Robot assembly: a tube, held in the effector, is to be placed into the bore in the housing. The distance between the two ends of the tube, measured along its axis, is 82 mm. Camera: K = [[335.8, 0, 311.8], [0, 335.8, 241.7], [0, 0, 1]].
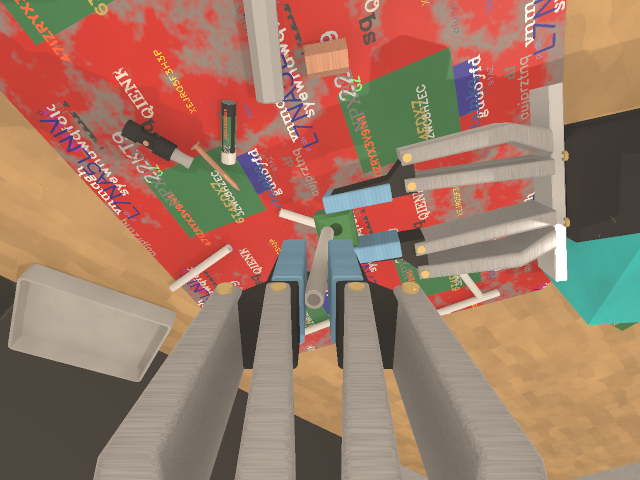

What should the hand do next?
Shift the tube 4 mm to the right and 3 mm toward the viewer. Then slide it straight in.
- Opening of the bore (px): (335, 229)
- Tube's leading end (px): (327, 232)
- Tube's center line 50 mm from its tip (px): (320, 265)
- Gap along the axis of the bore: 0 mm
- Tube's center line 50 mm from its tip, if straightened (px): (318, 265)
